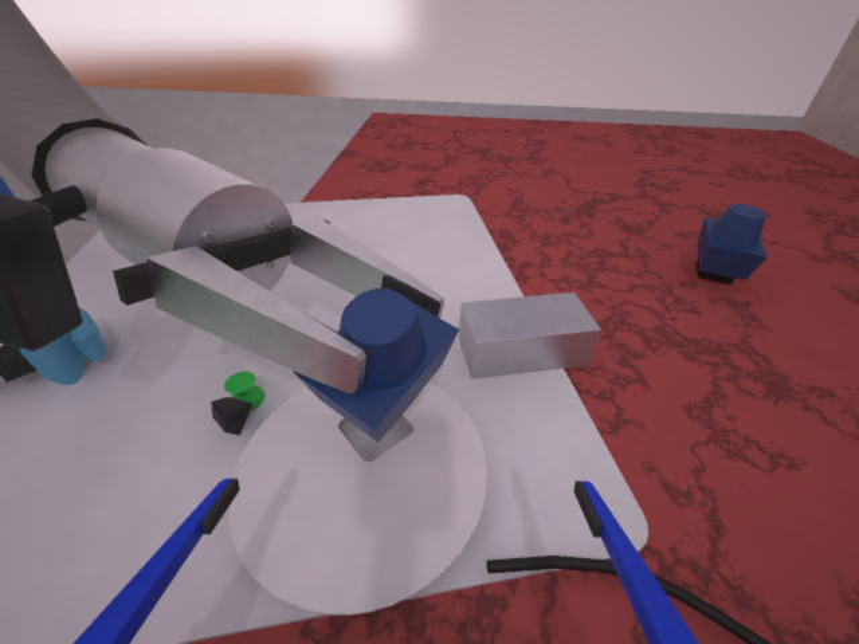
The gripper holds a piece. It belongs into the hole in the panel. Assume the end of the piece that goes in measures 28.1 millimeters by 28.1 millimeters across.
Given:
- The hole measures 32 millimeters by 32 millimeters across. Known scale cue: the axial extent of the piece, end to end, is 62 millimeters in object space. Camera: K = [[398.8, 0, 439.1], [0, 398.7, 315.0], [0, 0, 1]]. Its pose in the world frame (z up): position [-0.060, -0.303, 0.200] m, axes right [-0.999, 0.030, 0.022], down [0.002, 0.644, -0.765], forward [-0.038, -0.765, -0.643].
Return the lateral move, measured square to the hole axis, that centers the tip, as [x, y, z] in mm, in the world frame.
[6.6, -2.0, 0.0]
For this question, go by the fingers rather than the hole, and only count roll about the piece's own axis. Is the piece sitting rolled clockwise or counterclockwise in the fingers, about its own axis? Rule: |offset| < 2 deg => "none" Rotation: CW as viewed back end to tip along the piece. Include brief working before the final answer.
Across its tip, its midline runs from [363, 380] to [405, 409]
Square in the fingers, that would run from [363, 380] to [405, 409]
So it's rolled about 0°
Answer: none
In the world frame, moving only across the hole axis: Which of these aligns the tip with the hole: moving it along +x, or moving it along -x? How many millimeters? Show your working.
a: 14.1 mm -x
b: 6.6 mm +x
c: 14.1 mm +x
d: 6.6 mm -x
Move right ≈ -6.1 mm, along [-0.98, -0.18, 0.00]
Move to the far side ≈ 3.2 mm, along [0.18, -0.98, 0.00]
x: -6.1 × -0.98 + 3.2 × 0.18 = 6.6 mm
Answer: b
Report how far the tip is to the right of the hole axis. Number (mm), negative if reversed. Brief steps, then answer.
Tip at [384, 394], hole at [375, 426]
Gap along the axis ≈ 29.6 mm
Pushed straight in, it lands at [387, 429]
Its miss has a component of 11.5 px right
Scale that way ≈ 1.88 px/mm
Offset = 11.5 / 1.88 = 6.1 mm
Answer: +6.1
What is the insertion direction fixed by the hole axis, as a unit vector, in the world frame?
[0.00, 0.00, -1.00]
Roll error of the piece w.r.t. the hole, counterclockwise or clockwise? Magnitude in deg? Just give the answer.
Counterclockwise, 15 deg
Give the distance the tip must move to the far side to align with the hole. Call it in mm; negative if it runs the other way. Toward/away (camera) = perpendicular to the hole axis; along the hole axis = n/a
+3.2
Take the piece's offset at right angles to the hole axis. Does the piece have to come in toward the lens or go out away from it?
out
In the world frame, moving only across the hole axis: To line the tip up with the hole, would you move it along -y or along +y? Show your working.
Move right ≈ -6.1 mm, along [-0.98, -0.18, 0.00]
Move to the far side ≈ 3.2 mm, along [0.18, -0.98, 0.00]
y: -6.1 × -0.18 + 3.2 × -0.98 = -2.0 mm
Answer: -y
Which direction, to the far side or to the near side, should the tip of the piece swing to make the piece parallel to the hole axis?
Near side
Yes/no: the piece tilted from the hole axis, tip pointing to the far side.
Yes
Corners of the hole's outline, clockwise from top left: [334, 423], [383, 393], [417, 429], [367, 465]
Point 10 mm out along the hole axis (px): [374, 415]
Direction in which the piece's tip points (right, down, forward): [-0.07, 0.64, 0.77]
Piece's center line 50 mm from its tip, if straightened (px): [376, 317]
